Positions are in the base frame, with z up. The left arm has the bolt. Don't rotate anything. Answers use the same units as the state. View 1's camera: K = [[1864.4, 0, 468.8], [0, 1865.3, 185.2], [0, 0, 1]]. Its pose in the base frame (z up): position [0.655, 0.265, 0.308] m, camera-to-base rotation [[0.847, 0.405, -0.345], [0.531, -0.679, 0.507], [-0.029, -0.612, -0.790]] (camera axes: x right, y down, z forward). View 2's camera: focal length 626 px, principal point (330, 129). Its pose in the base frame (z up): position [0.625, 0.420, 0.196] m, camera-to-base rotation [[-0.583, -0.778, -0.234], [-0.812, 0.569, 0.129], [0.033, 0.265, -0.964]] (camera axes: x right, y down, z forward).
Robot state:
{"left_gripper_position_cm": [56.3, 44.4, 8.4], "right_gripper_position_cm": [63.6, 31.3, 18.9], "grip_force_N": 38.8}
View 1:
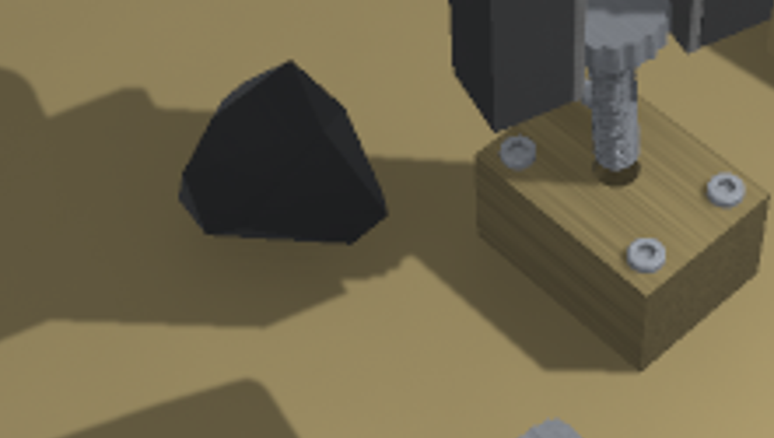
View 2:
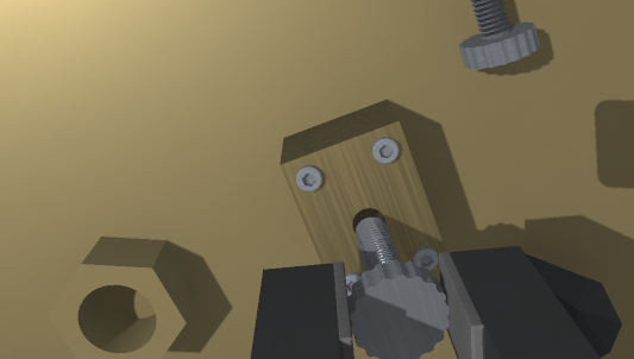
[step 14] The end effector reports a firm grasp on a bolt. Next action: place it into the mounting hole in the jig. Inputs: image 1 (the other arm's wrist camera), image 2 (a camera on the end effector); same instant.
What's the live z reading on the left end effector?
8.4
